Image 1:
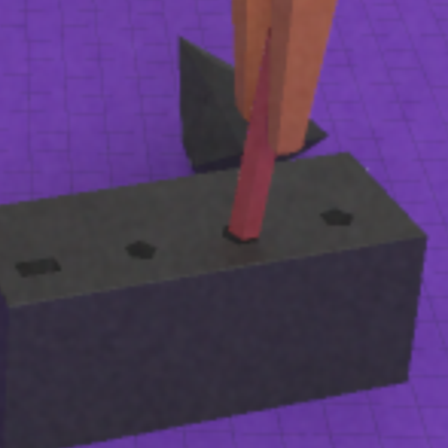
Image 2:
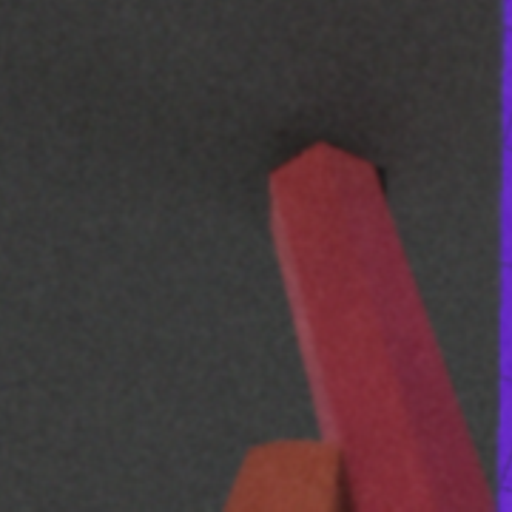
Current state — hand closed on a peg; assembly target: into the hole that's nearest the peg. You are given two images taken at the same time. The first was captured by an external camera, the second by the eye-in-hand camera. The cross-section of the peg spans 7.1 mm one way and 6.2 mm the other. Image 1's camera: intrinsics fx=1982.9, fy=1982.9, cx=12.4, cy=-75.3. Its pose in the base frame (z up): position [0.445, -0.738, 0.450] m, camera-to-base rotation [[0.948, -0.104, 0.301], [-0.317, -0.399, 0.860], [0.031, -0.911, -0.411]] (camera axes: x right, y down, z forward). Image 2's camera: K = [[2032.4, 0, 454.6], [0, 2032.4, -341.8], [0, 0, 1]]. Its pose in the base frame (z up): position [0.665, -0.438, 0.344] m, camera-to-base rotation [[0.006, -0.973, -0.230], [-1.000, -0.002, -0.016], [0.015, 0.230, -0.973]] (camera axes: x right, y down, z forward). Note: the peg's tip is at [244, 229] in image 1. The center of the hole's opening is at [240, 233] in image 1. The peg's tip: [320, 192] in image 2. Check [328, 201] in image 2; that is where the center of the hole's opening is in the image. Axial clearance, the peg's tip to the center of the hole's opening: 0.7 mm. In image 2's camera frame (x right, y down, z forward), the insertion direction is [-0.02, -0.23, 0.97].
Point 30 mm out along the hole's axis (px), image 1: [252, 104]
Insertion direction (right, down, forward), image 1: [-0.03, 0.91, 0.41]
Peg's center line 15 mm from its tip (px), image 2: [361, 328]
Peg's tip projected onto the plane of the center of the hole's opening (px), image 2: [321, 186]
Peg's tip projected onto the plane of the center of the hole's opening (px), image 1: [244, 231]

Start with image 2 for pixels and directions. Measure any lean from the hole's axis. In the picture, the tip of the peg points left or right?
left

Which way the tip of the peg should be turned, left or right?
It should be turned to the right.

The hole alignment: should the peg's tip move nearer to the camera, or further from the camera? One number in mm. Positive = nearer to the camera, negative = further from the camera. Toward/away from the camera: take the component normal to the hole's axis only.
-0.9

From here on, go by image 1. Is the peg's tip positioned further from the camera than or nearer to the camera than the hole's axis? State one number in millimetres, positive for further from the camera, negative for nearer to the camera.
0.9

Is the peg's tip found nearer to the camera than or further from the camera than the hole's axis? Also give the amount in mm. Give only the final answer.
0.9 mm further

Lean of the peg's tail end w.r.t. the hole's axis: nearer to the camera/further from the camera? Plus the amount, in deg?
10 degrees nearer
